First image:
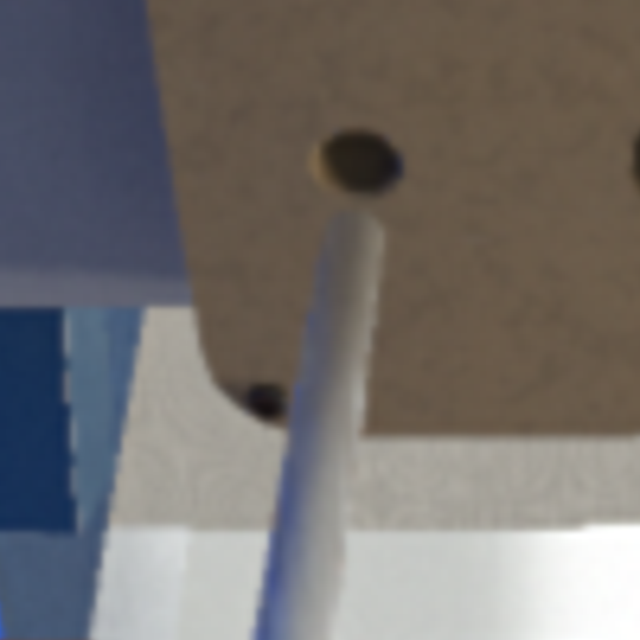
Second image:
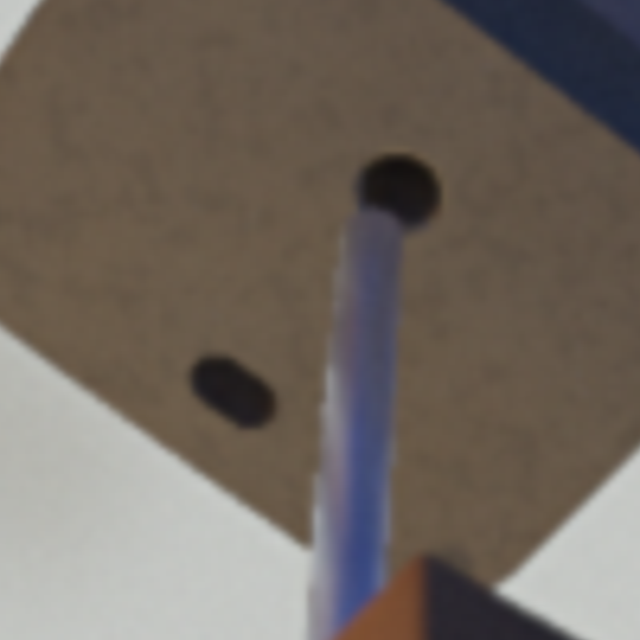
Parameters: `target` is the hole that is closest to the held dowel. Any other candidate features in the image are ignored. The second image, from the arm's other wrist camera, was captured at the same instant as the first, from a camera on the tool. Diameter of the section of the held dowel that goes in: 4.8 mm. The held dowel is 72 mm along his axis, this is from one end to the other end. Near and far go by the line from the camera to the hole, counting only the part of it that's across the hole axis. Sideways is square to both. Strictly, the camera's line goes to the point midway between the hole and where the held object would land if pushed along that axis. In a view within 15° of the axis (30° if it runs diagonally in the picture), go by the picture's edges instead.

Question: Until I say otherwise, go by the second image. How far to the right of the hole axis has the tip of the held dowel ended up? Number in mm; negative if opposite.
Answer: -1
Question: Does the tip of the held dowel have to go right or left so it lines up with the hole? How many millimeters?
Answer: 1 mm right
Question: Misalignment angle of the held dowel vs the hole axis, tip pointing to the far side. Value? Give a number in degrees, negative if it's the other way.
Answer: -2.6
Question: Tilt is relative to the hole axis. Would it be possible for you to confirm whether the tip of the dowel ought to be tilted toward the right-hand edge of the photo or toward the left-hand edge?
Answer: It ought to be tilted toward the right-hand edge.
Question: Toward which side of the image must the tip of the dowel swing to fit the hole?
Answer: Right
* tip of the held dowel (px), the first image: (353, 236)
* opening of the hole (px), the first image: (356, 165)
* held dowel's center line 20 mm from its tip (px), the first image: (332, 376)
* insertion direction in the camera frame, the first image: [-0.03, -0.59, 0.81]
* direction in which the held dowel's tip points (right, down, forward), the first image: [-0.03, -0.42, 0.91]
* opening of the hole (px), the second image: (399, 192)
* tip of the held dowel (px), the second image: (371, 235)
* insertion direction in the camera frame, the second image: [0.08, -0.39, 0.92]
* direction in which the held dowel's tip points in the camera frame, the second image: [-0.08, -0.50, 0.86]
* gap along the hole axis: 8 mm
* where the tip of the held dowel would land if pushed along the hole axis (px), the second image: (392, 191)
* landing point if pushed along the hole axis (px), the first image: (359, 170)
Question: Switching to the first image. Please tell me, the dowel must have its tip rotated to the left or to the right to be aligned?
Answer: To the left.
